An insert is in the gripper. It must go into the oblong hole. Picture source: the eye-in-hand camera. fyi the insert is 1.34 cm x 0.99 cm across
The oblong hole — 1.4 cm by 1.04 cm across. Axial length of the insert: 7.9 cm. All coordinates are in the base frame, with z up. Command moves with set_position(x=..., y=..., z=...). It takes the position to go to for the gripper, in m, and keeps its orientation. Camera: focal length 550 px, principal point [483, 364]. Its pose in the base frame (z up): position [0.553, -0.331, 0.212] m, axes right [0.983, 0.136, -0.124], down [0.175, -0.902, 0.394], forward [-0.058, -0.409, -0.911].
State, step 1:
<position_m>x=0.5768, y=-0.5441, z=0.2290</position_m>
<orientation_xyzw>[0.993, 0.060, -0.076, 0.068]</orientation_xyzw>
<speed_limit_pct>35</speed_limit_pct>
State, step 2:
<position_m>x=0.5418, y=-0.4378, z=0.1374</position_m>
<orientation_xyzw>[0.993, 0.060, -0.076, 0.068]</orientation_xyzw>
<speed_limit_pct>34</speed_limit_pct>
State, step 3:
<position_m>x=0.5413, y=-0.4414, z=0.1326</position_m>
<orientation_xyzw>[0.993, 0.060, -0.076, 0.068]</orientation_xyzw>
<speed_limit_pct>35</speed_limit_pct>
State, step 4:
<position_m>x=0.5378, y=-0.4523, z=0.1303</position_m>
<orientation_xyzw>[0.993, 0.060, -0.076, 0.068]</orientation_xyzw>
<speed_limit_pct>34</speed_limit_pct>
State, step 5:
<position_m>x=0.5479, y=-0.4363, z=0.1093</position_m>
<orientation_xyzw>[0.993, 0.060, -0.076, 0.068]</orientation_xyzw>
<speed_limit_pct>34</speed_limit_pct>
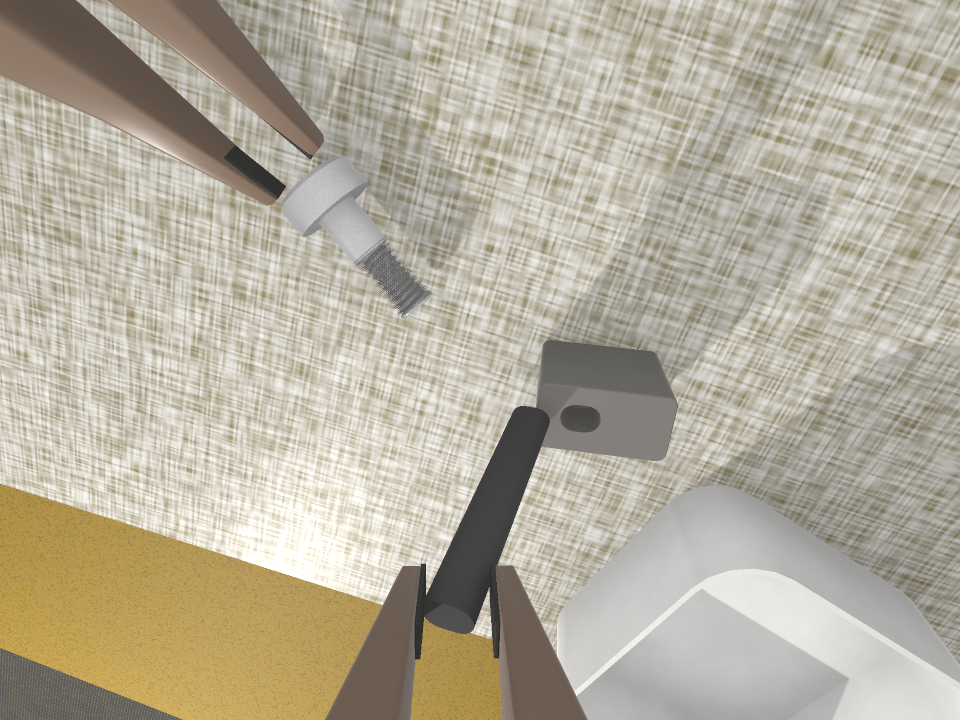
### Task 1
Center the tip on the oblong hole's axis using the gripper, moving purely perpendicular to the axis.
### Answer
set_position(x=0.5647, y=-0.4339, z=0.1093)
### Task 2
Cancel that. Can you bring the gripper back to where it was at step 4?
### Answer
set_position(x=0.5378, y=-0.4523, z=0.1303)
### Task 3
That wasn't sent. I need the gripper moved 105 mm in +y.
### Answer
set_position(x=0.5479, y=-0.3313, z=0.1093)
